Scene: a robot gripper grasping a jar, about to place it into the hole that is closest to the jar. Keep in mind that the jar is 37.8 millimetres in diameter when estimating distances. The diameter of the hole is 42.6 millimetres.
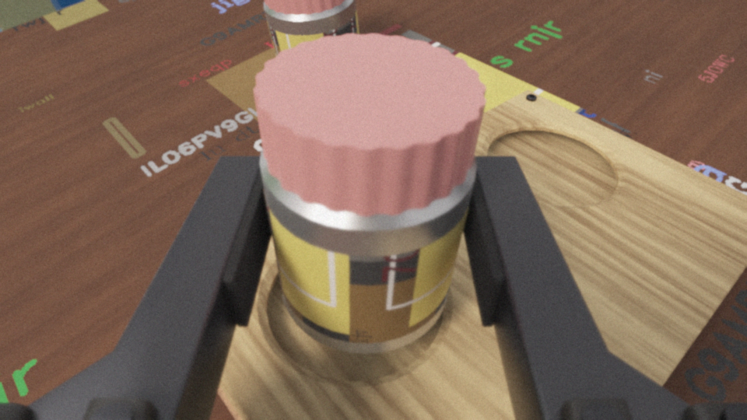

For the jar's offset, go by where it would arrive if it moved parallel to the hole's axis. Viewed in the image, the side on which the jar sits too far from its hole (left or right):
Right
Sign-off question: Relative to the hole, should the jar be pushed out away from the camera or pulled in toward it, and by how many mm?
Out away from the camera, 0.8 mm
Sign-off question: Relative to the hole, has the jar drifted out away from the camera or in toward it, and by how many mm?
In toward the camera, 0.8 mm
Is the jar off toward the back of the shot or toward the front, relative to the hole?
Toward the front
